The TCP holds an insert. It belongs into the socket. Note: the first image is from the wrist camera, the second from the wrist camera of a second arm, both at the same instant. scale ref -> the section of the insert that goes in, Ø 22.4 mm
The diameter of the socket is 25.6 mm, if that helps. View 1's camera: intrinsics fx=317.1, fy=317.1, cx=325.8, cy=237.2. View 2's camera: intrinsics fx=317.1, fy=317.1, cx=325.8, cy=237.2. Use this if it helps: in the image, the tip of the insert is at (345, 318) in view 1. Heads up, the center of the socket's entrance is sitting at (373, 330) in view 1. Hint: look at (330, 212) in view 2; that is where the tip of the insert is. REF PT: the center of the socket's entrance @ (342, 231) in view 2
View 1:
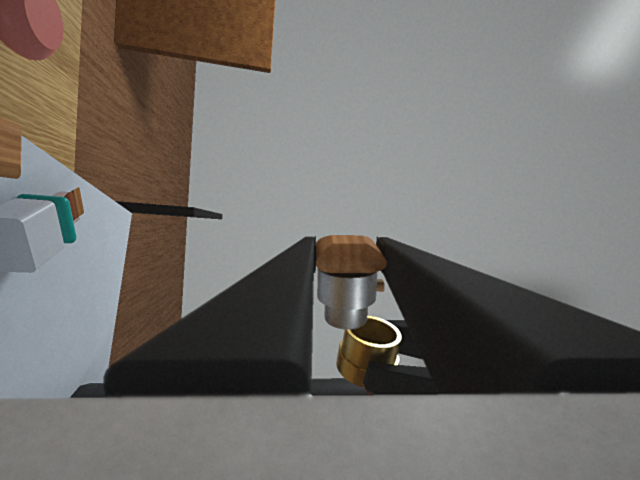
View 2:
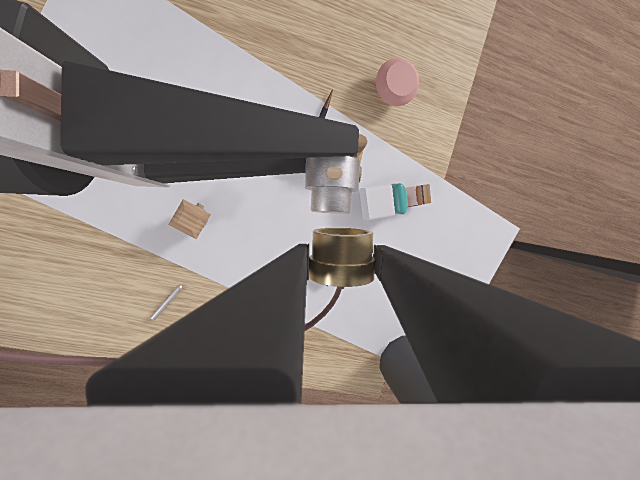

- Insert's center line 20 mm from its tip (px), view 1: (346, 282)
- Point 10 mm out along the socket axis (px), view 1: (376, 313)
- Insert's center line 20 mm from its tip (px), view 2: (332, 176)
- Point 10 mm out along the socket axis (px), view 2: (343, 211)
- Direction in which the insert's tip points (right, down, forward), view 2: [-0.04, 1.00, 0.03]
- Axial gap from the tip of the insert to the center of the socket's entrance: 0.008 m
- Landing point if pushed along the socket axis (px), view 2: (330, 226)
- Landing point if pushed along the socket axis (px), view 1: (343, 332)
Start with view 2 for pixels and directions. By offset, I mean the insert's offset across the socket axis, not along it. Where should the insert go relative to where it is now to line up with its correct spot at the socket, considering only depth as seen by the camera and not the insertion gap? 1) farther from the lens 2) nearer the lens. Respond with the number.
2
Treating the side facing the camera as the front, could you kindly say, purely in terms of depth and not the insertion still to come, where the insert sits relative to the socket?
Behind it
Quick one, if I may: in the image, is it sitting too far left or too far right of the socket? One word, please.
left
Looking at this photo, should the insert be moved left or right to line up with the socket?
It should be moved right.
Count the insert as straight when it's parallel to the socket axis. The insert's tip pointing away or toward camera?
toward
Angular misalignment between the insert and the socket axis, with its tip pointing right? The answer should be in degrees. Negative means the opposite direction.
-0.9
